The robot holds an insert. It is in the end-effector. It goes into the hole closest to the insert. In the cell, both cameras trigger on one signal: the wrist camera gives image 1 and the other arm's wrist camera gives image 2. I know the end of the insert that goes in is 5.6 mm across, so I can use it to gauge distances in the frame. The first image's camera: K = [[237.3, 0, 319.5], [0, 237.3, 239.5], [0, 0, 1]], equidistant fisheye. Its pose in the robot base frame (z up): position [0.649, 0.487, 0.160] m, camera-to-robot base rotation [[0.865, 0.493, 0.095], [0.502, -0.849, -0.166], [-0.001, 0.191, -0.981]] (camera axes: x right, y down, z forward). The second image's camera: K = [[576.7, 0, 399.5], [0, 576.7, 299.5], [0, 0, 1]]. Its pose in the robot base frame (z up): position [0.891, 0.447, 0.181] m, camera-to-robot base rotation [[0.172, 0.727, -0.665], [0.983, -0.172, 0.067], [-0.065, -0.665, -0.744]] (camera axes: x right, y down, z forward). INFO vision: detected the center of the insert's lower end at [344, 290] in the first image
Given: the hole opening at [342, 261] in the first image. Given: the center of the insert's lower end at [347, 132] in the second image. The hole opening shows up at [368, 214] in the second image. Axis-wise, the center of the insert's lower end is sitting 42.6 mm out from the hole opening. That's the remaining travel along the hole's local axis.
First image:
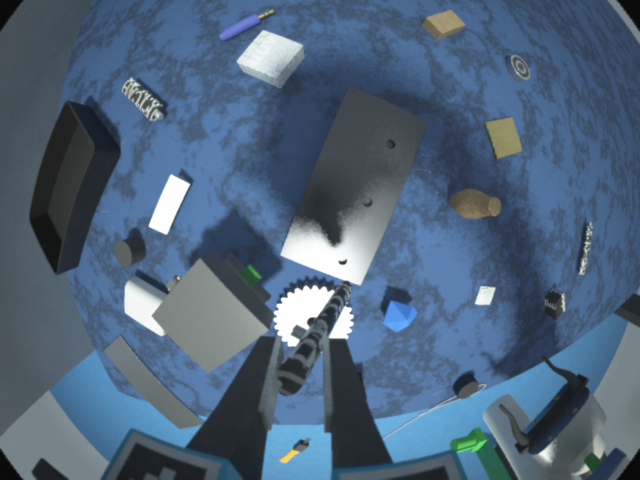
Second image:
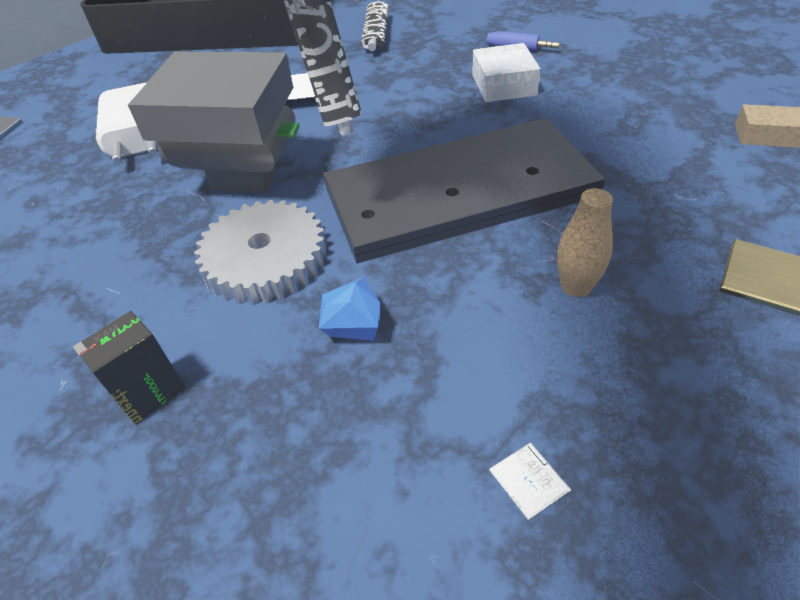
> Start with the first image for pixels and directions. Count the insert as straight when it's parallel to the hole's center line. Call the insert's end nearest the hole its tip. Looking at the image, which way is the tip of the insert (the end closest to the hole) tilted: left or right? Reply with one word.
right
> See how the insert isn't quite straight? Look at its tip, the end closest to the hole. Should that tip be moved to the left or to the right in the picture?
Left
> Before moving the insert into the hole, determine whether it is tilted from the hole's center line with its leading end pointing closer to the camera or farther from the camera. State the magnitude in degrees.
Farther, 6°
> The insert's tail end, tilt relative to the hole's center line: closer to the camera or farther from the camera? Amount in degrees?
Closer, 6°
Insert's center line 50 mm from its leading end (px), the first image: [309, 347]
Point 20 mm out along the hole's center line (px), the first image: [345, 270]
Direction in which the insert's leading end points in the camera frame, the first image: [0.30, -0.16, 0.94]
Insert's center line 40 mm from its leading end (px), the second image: [315, 28]
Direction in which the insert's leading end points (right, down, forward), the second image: [0.24, 0.81, 0.54]
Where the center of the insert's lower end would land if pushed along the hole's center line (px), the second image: [359, 214]
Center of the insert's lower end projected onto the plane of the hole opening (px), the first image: [338, 265]
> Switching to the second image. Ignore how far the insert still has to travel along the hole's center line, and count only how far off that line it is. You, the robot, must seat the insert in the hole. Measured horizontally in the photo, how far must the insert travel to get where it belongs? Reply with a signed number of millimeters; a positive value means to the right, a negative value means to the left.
+4 mm
